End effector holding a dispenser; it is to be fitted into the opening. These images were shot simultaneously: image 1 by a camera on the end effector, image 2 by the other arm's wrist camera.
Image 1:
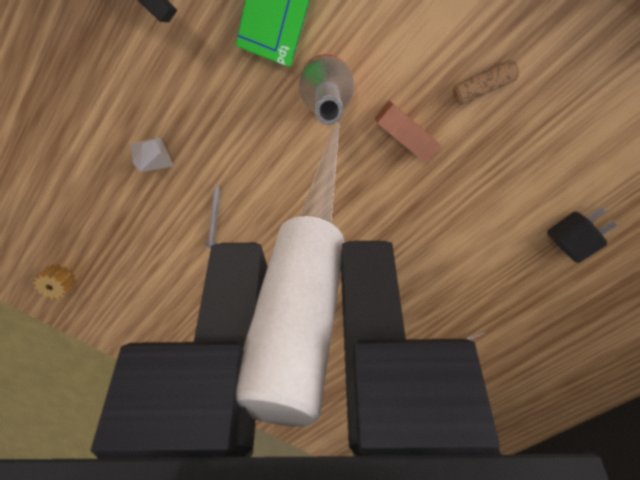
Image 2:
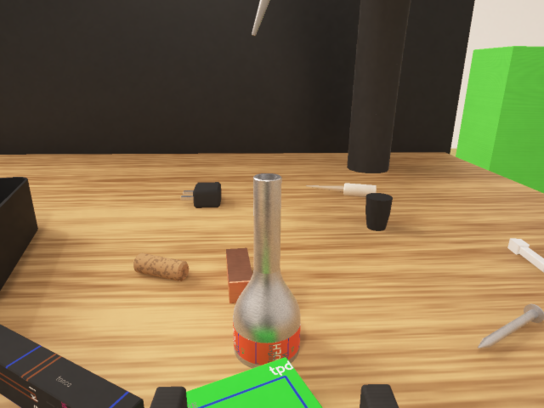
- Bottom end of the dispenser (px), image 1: (336, 124)
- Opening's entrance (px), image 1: (329, 110)
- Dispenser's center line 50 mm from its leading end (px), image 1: (314, 226)
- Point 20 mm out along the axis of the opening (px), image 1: (330, 118)
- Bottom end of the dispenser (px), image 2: (253, 35)
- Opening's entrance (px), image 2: (267, 176)
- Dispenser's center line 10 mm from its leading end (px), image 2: (260, 13)
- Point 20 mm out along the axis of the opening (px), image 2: (267, 139)
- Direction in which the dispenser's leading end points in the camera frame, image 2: [-0.34, 0.92, 0.19]
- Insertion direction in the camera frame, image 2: [-0.01, 0.95, 0.32]
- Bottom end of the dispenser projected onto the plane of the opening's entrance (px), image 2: (254, 179)
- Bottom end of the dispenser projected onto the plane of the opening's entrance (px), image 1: (331, 93)
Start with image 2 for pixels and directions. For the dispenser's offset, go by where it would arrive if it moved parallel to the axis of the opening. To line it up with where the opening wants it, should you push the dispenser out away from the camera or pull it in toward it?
Push out
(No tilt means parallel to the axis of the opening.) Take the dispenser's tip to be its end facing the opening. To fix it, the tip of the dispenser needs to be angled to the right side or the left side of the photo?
It needs to be angled to the right side.
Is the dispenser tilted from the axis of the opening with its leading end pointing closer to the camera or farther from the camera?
Closer
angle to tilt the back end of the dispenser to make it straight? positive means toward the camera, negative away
+7°
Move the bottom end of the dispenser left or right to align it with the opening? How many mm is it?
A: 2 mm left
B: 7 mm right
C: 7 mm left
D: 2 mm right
B
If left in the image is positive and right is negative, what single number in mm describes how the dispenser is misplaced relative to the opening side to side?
+7 mm
